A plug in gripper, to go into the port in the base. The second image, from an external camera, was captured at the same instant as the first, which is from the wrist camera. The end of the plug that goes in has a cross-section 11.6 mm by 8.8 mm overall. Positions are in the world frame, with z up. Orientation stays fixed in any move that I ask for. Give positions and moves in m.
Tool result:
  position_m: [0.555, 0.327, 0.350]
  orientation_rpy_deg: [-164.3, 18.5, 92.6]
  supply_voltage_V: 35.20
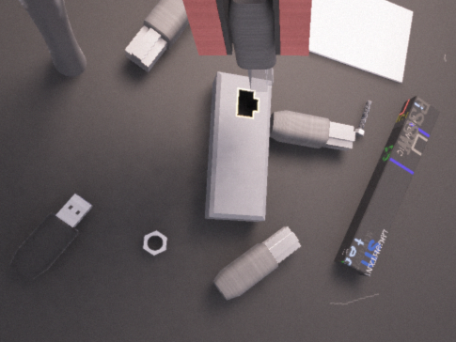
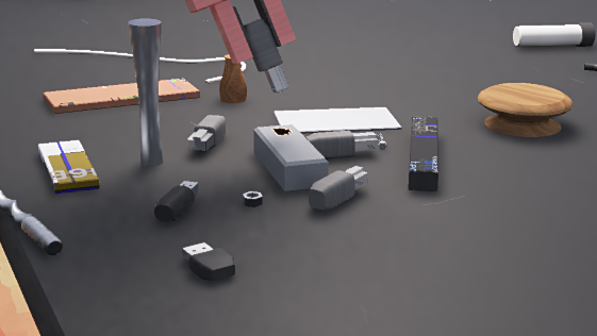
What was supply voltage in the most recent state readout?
35.20 V
